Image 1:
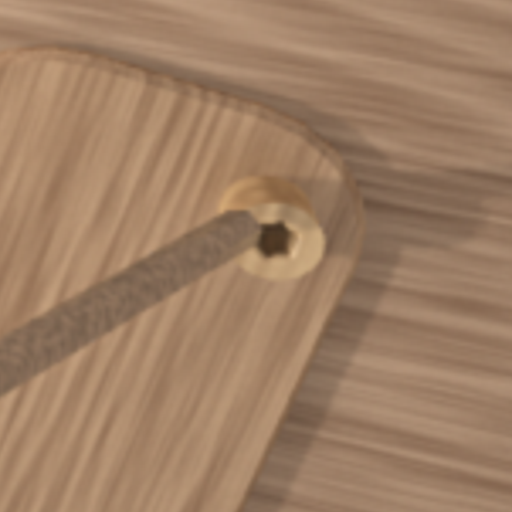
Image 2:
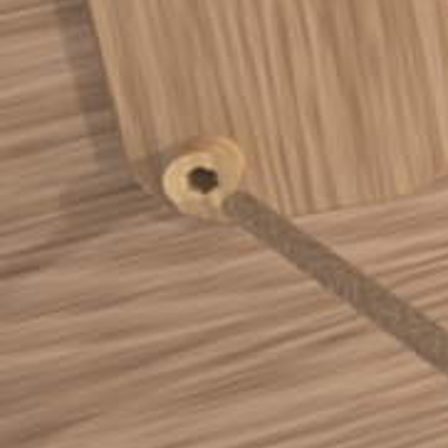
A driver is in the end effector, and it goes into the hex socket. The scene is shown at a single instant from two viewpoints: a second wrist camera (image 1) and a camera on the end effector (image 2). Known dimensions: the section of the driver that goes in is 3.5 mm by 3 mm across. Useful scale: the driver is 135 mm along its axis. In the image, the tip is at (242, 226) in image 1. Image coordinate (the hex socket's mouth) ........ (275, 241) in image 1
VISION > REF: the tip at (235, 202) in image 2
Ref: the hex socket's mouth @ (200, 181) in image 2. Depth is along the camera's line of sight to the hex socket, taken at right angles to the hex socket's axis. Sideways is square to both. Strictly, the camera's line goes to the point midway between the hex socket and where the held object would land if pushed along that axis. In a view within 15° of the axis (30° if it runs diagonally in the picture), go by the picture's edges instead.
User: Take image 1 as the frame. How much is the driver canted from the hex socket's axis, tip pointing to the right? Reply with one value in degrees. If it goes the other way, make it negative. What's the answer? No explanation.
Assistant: 26
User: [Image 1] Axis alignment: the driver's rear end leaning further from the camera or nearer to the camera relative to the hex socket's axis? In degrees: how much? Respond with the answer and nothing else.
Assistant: nearer, 19°
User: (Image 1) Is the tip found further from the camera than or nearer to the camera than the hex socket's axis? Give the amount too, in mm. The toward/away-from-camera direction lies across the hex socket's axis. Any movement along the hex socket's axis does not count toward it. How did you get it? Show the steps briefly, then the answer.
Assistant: Image 1: tip at (242, 226), hex socket at (275, 241)
Image 2: tip at (235, 202), hex socket at (200, 181)
Let g be the gap along the axis, d the offset away from image 1's camera, and s the offset to the right in image 1
s ≈ -2.1 mm
In image 1 it looks -1.7 mm out along the axis: 0.5 g + 0.87 d + 0.01 s = -1.7
In image 2 it looks 1.4 mm out along the axis: 0.48 g - 0.4 d + 0.78 s = 1.4
Solving: g = 3.2 mm, d = -3.8 mm
Answer: nearer, 3.8 mm
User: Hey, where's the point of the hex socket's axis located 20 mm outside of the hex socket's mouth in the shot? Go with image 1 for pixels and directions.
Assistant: (320, 367)
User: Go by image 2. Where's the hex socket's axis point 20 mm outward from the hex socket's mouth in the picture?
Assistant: (164, 268)
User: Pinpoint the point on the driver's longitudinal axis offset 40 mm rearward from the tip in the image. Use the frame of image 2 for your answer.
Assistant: (410, 327)
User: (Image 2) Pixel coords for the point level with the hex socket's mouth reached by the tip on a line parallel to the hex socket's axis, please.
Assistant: (239, 190)
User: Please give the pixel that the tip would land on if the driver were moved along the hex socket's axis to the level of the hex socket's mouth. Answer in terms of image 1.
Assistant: (237, 209)
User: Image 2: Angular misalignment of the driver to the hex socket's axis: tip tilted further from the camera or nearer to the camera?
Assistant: further
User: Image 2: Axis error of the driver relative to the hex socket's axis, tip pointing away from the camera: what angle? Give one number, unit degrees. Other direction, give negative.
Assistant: 16
